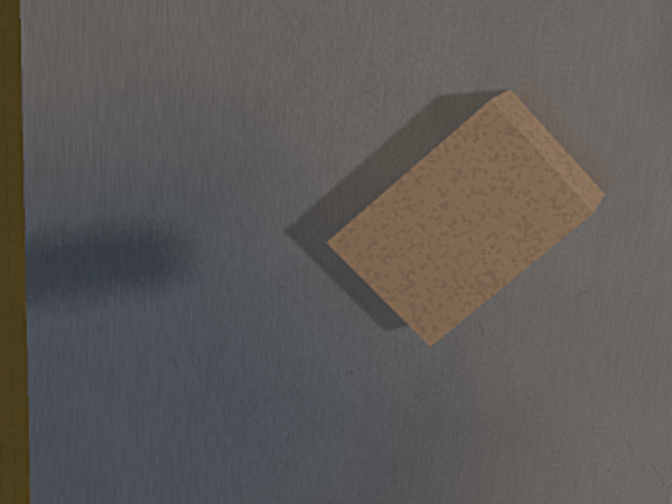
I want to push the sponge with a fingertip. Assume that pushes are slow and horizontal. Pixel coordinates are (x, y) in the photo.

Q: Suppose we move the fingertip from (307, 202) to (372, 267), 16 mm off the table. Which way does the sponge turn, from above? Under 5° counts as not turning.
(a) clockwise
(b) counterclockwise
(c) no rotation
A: b
